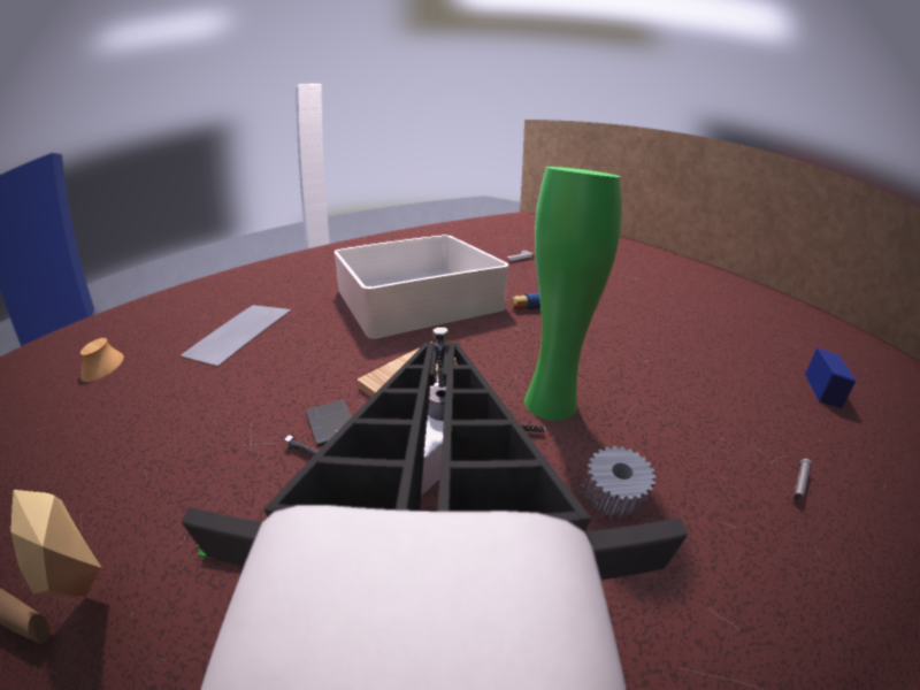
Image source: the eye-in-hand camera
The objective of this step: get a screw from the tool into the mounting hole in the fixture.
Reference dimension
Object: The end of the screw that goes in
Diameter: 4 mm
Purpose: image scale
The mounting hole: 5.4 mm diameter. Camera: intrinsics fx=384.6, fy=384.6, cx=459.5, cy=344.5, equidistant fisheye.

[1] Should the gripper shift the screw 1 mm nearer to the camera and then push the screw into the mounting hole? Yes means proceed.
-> No. Tilt the screw's tail end 2° nearer to the camera, pivoting on its lower end. Then make that move, and guide it straight in.
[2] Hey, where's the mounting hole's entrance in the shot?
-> (442, 393)
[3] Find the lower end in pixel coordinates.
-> (442, 385)
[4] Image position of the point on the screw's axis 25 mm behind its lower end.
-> (440, 337)
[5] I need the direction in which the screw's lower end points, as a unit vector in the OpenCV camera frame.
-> [0.00, 0.89, 0.46]
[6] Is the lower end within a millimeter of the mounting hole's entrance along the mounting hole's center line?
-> No
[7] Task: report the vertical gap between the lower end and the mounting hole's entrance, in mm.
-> 4 mm
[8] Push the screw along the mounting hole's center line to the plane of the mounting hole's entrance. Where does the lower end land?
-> (442, 392)
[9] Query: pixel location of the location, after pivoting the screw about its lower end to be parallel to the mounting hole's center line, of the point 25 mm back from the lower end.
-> (441, 338)
